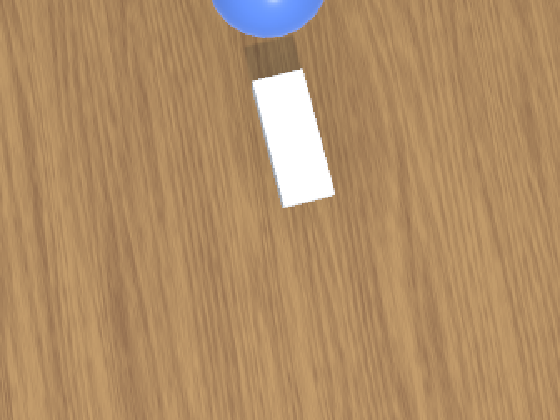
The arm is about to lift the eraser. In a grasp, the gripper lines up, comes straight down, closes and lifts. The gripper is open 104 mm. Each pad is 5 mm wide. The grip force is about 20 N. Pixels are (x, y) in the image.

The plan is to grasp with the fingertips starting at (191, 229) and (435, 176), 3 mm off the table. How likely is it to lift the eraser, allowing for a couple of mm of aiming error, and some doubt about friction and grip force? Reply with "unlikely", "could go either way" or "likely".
could go either way
